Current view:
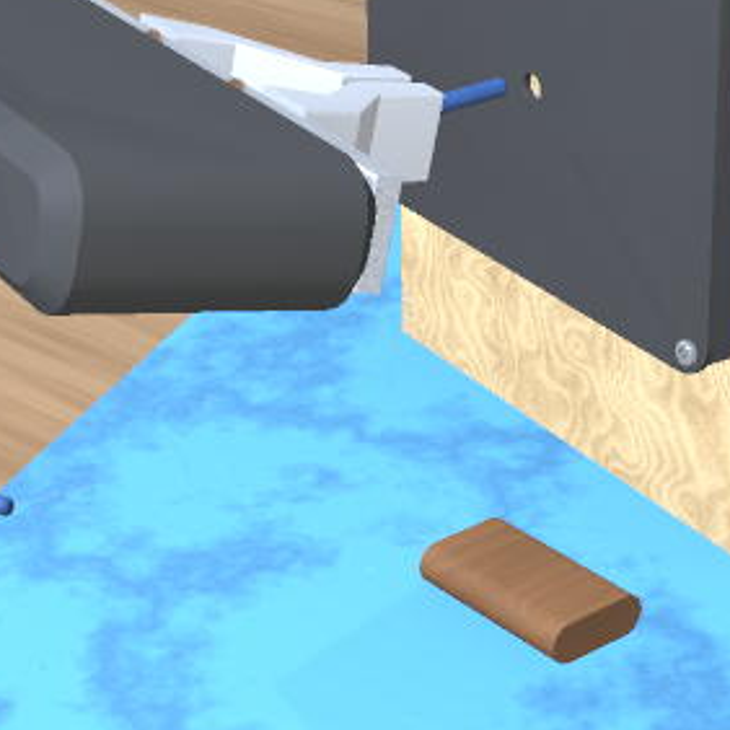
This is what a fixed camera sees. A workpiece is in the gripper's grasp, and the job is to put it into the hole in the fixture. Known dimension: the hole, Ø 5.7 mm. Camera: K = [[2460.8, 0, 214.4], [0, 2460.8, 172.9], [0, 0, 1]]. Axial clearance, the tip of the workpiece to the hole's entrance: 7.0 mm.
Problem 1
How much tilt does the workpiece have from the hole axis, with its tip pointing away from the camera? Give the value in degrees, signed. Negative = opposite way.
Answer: -1
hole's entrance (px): (531, 86)
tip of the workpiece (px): (503, 86)
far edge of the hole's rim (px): (524, 88)
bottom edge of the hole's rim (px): (534, 100)
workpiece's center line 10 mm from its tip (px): (462, 98)
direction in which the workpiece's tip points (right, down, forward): [0.88, -0.25, 0.40]
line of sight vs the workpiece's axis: 59°
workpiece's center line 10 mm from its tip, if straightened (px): (462, 96)
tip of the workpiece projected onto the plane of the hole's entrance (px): (531, 79)
